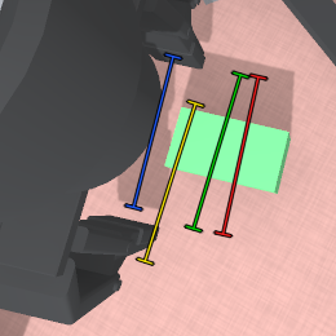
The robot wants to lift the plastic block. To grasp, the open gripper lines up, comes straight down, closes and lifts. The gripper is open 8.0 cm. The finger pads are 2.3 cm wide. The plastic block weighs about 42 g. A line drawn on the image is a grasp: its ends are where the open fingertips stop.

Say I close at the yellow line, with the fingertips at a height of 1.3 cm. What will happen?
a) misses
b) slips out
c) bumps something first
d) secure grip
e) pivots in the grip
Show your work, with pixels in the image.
Open fingertips: (144, 261) and (195, 103)
Way in: clear.
The fingers overlap it by 1.7 cm from their tips.
Width at the pads: 3.1 cm
Once gripped, the pads press on it about 10° from head-on.
Weight: about 42 g
Center of mass: (231, 152), 2.3 cm horizontally from the middle of where it's gripped
The pads can hold that.
Answer: d
